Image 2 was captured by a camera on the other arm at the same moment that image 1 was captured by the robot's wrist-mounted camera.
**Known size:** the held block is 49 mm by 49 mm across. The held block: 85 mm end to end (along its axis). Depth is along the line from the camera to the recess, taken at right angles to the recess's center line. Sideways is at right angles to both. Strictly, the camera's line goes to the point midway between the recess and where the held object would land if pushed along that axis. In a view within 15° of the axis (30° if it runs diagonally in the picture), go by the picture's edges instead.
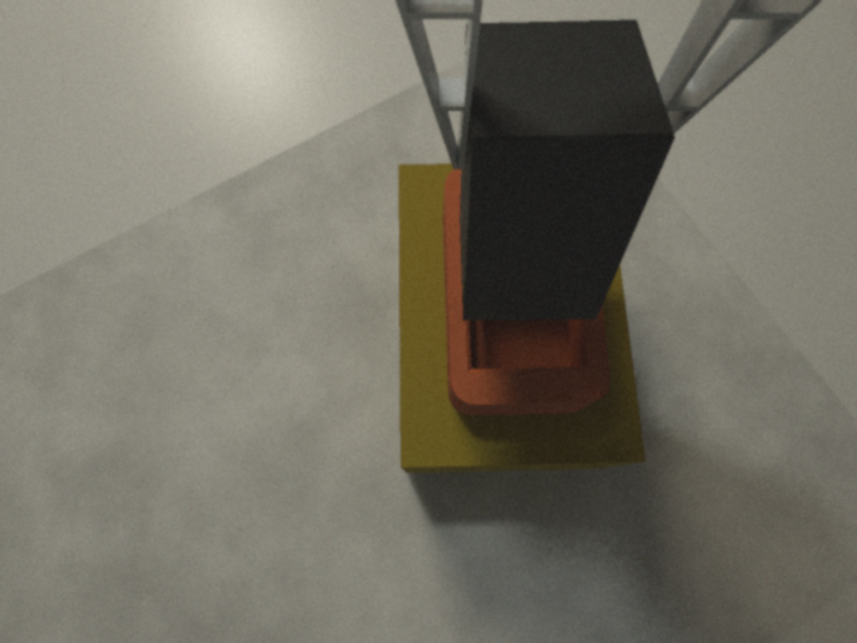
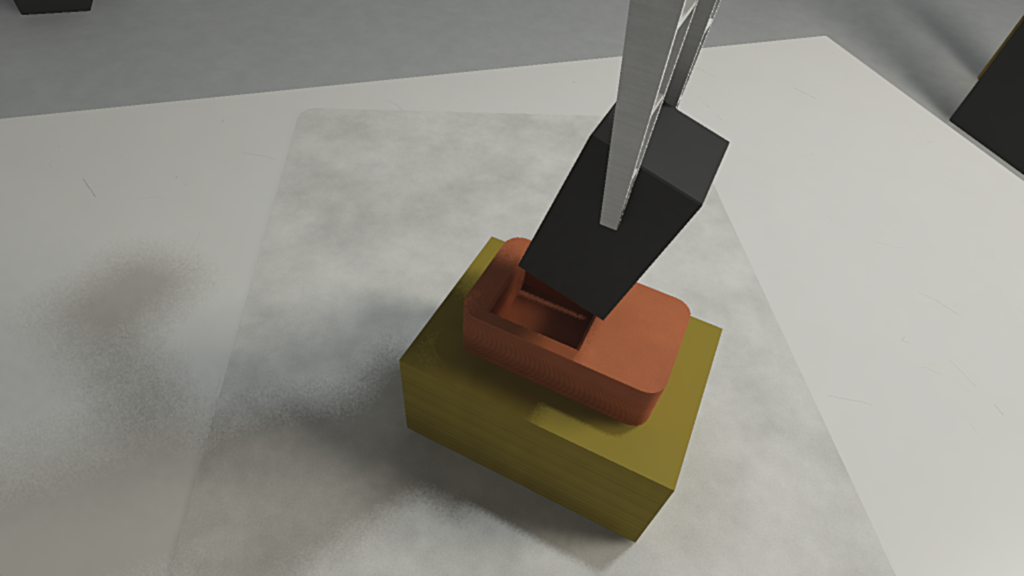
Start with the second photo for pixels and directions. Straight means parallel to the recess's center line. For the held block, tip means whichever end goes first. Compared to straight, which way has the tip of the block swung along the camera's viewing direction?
Away from the camera

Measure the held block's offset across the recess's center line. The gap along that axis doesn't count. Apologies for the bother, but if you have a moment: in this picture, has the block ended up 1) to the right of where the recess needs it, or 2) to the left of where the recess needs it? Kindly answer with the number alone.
1

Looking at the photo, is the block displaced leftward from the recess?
No

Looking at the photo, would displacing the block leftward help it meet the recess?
Yes

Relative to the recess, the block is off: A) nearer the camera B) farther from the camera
B

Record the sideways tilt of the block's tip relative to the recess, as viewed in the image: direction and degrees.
Left, 14°
